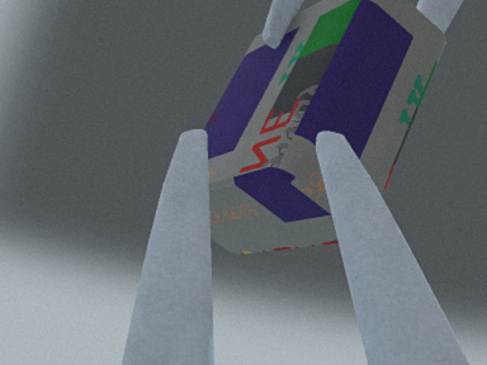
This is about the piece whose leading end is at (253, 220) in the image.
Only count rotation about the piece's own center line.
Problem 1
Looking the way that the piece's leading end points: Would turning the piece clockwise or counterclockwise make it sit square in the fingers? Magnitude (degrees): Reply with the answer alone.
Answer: 14 degrees clockwise
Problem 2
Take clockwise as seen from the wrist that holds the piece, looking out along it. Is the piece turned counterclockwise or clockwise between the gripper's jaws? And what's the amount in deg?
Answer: 14 degrees counterclockwise
